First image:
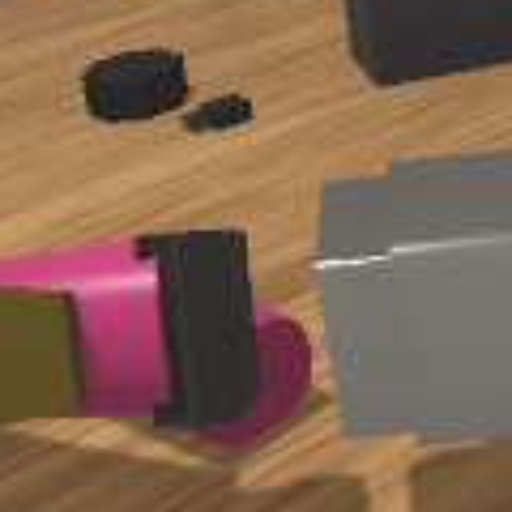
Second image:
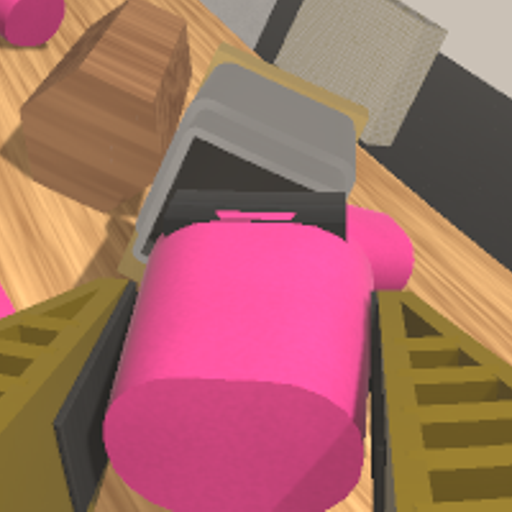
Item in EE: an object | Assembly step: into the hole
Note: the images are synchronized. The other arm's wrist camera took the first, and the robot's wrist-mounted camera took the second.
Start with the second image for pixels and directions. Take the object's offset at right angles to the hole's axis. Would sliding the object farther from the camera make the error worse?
No
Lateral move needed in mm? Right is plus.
-6.0 mm
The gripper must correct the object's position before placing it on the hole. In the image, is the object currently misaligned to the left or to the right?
To the right
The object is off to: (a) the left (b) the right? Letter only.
b
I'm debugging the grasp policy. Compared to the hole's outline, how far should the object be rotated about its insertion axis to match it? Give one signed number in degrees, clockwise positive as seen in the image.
25.3°
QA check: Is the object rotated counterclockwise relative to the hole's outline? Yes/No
Yes
